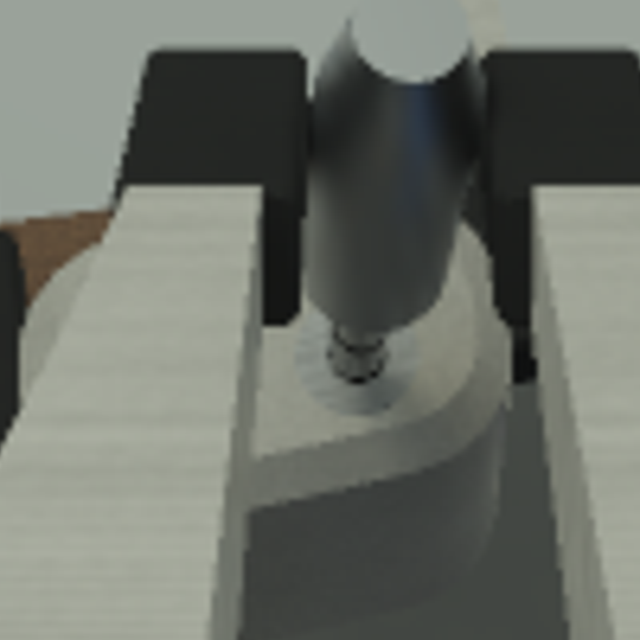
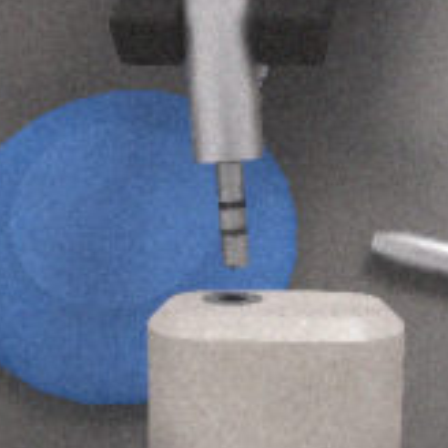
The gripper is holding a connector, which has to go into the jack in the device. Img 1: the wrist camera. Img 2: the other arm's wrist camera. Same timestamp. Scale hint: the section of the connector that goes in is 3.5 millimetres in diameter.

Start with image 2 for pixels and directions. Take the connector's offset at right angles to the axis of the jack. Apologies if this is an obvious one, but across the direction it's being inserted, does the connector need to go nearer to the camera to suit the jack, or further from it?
nearer
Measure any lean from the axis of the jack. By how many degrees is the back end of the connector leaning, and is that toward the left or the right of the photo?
4°, toward the left.
